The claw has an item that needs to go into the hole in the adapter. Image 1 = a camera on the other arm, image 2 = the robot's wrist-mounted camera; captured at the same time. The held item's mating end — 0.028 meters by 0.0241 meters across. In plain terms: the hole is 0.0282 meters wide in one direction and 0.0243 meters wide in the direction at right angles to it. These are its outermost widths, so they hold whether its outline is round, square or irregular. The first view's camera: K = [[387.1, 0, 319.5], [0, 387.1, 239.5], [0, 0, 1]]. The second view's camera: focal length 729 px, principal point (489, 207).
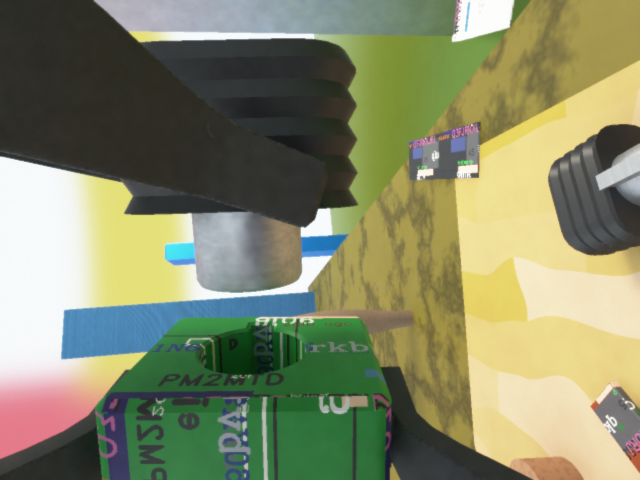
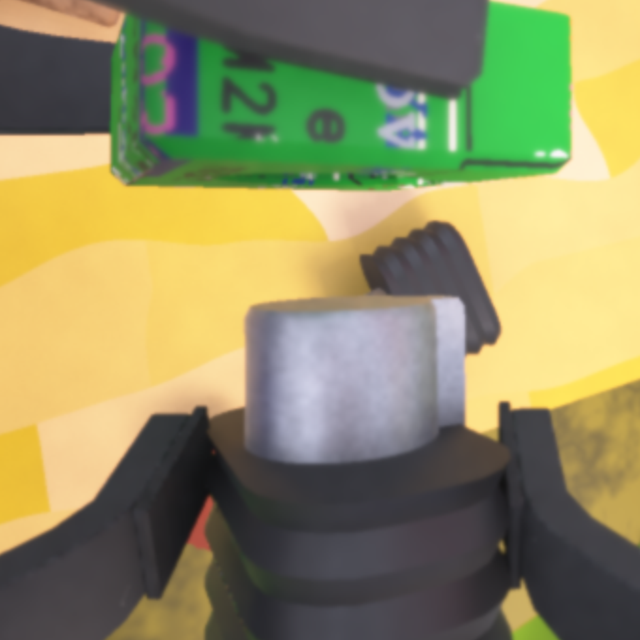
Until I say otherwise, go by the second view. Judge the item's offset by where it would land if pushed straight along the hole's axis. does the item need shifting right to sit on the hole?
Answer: no
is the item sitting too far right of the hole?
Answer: yes
